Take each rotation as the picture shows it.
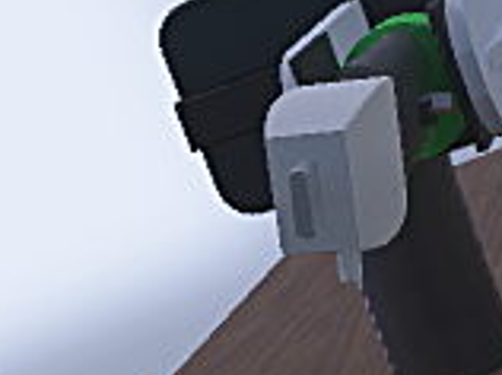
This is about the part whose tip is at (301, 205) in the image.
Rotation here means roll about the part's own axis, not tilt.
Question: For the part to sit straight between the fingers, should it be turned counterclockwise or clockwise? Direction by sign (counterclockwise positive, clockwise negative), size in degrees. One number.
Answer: 13.2
